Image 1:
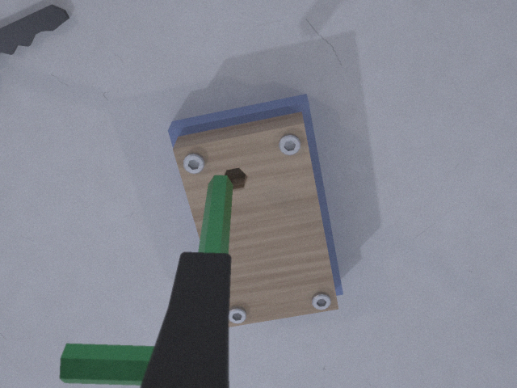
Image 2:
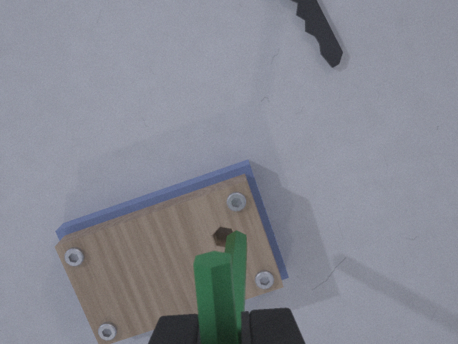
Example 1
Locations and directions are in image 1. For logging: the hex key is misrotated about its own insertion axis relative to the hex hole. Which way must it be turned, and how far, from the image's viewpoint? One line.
counterclockwise 15 degrees

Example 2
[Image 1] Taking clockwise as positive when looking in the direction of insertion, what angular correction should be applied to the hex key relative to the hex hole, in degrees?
-15°

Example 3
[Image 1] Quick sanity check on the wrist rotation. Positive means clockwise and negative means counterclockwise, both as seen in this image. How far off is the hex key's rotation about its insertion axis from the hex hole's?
15°

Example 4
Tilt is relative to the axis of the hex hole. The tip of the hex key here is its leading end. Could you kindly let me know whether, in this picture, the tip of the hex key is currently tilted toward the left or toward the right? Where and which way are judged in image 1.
The tip is tilted toward the left.

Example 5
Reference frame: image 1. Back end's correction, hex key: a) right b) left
b

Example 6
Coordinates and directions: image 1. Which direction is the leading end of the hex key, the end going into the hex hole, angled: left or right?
left

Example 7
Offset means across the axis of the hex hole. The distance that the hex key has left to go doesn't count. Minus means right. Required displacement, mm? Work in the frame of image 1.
-4 mm

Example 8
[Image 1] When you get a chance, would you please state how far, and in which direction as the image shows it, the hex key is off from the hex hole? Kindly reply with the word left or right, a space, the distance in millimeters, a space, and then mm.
left 4 mm

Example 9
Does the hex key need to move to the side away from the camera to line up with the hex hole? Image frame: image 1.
Yes

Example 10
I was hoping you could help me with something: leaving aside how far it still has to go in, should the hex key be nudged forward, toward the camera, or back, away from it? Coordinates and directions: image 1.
back

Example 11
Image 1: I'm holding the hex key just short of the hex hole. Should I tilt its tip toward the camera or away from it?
Away from the camera.
